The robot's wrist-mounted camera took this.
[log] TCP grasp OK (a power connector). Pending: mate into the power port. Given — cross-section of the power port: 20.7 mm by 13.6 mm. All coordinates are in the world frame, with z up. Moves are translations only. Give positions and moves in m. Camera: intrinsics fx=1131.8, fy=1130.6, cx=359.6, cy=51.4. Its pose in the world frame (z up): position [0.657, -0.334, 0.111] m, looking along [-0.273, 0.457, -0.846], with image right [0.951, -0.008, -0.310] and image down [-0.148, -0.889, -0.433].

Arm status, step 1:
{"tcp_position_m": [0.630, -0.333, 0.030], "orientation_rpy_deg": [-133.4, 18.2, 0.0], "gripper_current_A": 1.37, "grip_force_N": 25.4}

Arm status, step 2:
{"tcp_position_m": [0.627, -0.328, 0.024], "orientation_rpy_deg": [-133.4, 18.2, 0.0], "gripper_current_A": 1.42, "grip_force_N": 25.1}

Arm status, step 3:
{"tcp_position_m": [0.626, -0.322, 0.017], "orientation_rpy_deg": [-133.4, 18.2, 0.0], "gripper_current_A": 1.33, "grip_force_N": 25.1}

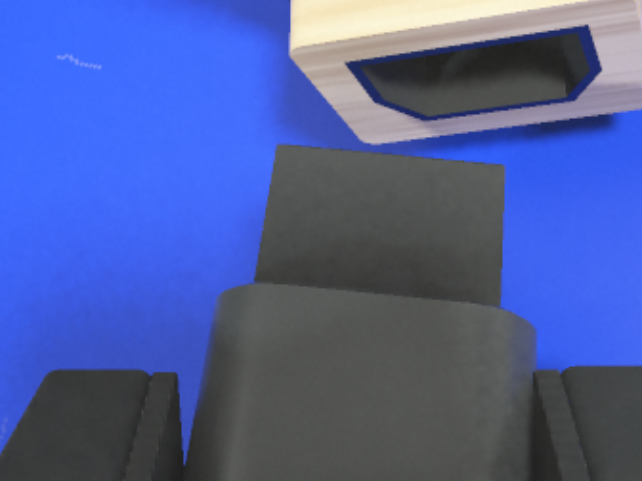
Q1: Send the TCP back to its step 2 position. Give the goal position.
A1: [0.627, -0.328, 0.024]

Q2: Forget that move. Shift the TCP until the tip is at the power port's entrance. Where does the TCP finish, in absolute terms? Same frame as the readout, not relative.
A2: [0.635, -0.311, 0.015]
